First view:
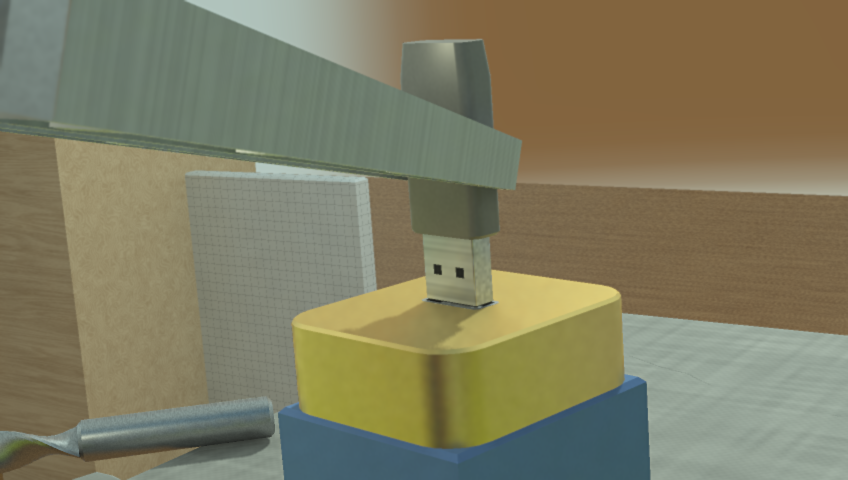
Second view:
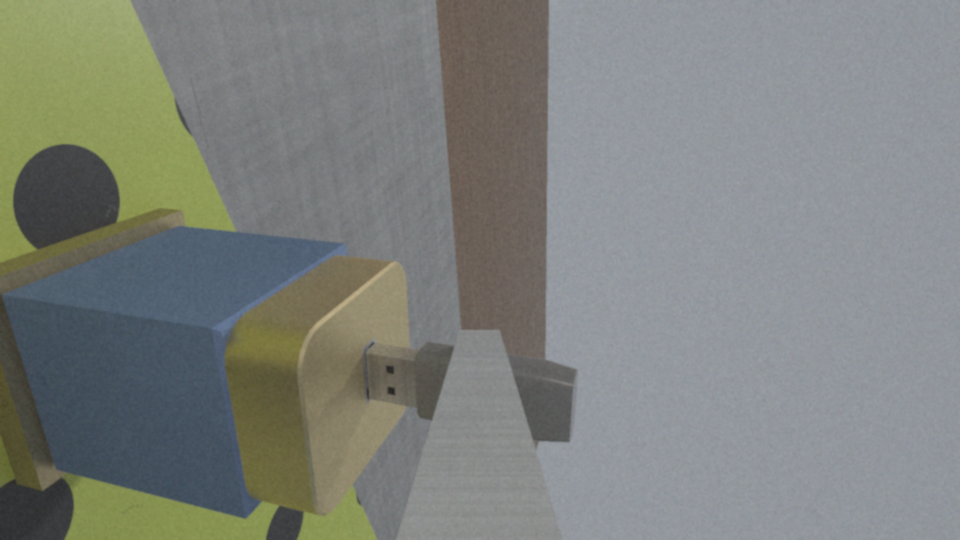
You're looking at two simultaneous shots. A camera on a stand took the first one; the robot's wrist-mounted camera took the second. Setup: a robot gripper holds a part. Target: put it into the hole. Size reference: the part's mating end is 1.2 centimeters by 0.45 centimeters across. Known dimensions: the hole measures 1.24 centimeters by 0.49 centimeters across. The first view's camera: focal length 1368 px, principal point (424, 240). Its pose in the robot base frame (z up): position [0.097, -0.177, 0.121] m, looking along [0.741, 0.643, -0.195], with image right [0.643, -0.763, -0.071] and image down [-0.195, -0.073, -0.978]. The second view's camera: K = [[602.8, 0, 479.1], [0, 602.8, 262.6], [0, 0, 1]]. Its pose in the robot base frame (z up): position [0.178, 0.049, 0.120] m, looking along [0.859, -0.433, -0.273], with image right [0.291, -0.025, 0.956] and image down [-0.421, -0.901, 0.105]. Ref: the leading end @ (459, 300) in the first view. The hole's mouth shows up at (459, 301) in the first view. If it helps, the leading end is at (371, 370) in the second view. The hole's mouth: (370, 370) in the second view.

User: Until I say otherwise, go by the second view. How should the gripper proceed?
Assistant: It's lined up and straight, so push it straight in.
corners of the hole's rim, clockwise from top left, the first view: (424, 300), (444, 294), (495, 302), (476, 308)
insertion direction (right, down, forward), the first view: [0.07, 0.98, 0.20]
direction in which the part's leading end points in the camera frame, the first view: [0.07, 0.98, 0.20]
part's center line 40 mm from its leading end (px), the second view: (550, 402)
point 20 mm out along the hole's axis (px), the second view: (456, 385)
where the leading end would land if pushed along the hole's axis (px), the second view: (370, 370)
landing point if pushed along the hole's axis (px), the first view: (459, 301)
